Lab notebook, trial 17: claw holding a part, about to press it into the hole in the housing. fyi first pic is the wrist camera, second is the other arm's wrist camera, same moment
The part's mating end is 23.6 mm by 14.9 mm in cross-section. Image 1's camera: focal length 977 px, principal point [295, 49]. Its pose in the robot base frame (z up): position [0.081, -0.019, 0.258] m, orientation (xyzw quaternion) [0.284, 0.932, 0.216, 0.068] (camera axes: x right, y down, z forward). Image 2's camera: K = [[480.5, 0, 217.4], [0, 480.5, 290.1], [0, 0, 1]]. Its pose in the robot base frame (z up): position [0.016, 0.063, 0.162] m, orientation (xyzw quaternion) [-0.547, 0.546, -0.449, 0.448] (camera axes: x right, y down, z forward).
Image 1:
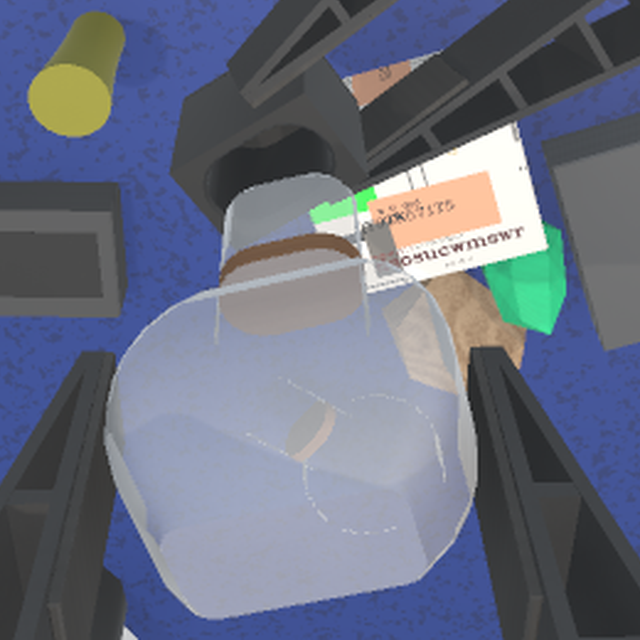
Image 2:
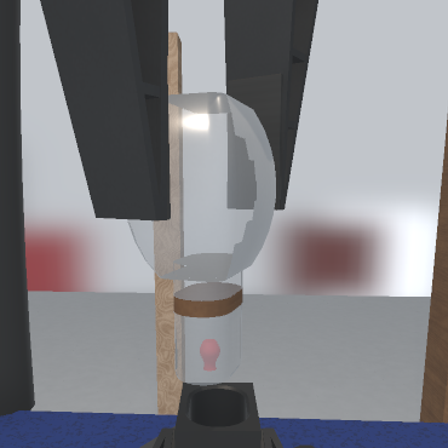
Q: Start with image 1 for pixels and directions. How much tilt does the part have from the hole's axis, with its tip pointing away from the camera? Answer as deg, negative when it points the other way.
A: 0
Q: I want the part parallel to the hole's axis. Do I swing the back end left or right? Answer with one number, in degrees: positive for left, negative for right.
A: 0
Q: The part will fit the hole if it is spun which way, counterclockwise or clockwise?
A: counterclockwise
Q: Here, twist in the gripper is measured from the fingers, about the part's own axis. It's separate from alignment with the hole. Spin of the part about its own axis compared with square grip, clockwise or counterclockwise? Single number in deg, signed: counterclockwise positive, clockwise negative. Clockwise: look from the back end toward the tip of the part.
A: 15
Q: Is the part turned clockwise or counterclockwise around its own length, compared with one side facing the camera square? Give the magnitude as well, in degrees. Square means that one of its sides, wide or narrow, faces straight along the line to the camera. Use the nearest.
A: 15° counterclockwise
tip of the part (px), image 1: [291, 212]
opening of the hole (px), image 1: [269, 175]
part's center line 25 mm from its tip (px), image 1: [292, 307]
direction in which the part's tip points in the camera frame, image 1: [-0.01, -0.43, 0.90]
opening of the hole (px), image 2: [217, 404]
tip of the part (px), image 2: [209, 369]
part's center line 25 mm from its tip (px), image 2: [209, 278]
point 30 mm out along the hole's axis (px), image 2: [217, 300]
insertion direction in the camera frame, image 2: [0.00, 0.98, 0.21]
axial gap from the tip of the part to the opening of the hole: 11.8 mm
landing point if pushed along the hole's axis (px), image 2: [209, 409]
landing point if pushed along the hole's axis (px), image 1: [290, 175]
